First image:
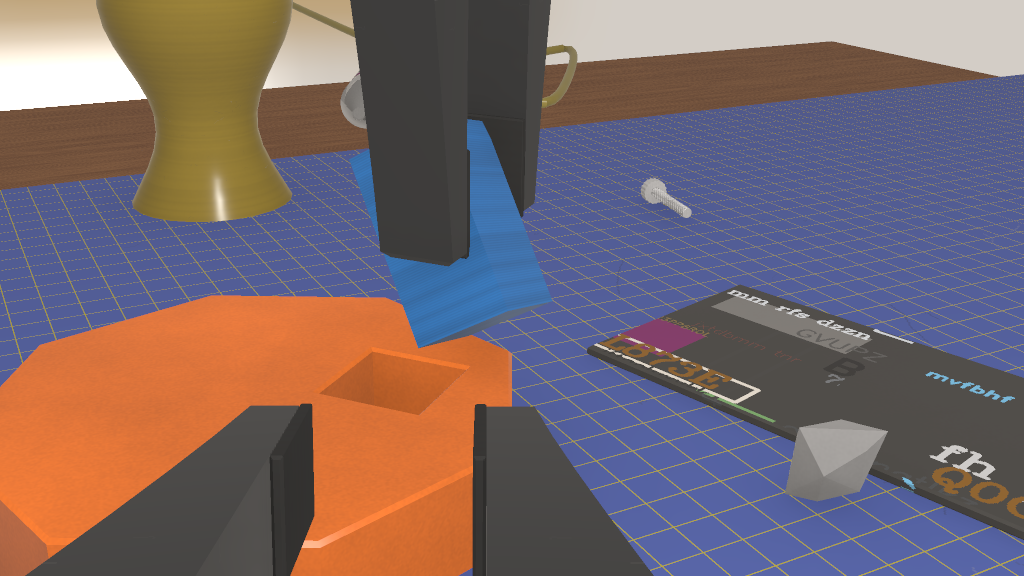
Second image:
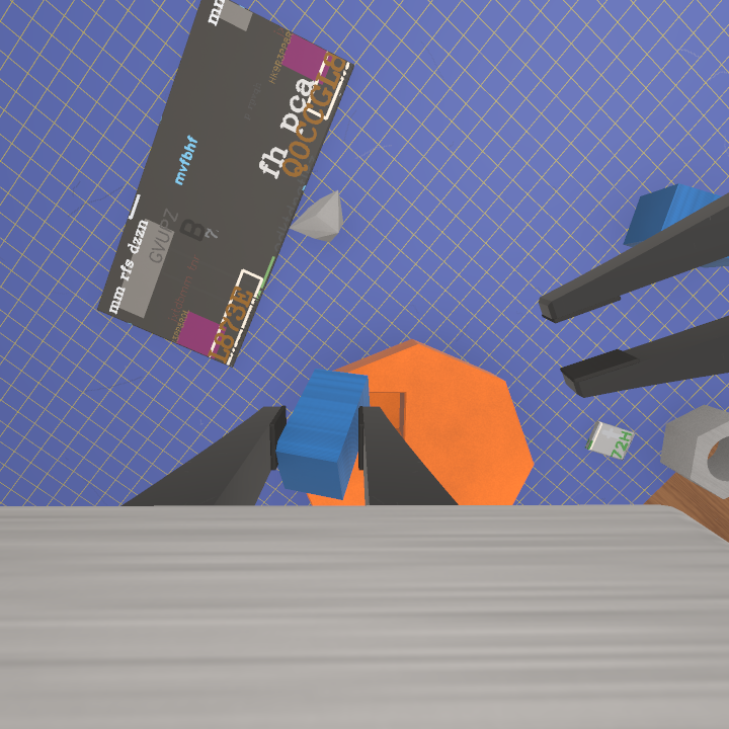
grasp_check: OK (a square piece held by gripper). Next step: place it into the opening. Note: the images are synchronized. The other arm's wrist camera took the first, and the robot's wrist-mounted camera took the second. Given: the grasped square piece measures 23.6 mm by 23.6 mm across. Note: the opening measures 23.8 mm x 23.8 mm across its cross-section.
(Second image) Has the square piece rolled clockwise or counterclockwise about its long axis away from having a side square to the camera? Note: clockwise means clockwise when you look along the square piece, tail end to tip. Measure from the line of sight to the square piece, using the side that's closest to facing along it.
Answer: Counterclockwise

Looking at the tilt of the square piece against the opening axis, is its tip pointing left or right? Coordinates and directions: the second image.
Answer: Right

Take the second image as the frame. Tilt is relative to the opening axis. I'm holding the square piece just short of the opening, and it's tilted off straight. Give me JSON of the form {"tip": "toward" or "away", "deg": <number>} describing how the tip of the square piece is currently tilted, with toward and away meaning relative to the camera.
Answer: {"tip": "toward", "deg": 30}

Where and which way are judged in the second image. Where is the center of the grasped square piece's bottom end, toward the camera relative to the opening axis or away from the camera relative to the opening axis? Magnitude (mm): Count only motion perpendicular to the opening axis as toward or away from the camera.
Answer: 15.9 mm toward

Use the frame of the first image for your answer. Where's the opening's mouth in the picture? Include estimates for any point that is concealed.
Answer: [393, 378]

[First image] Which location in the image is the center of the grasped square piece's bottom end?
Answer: [487, 324]

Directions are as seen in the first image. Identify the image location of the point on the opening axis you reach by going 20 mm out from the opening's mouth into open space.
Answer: [391, 293]

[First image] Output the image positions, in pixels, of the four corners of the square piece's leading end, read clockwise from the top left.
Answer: [418, 348], [508, 311], [552, 301], [468, 335]

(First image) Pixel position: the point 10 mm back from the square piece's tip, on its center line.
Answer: [471, 282]

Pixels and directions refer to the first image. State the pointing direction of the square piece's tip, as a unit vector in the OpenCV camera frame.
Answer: [0.35, 0.93, -0.09]

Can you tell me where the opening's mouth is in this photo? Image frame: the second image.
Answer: [379, 417]

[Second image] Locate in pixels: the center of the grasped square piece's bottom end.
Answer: [343, 391]

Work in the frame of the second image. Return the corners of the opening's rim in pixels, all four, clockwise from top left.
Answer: [354, 393], [404, 393], [403, 441], [353, 441]

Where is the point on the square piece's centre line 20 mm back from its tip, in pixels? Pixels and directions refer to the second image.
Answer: [329, 425]

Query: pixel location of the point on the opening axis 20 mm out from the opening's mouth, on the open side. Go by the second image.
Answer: [381, 432]

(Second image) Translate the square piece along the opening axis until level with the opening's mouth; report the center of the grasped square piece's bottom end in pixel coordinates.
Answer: [344, 387]

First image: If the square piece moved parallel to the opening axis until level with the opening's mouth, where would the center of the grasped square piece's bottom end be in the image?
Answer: [486, 360]

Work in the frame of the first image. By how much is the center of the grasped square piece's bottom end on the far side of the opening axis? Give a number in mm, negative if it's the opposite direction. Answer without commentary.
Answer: 8.4

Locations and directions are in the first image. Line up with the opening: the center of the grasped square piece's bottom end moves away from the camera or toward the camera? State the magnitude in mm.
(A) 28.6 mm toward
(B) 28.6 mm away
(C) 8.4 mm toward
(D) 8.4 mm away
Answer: C

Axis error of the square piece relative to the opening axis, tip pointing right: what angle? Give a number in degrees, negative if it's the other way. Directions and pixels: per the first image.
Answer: 20

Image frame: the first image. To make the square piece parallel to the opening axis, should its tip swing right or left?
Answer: Left
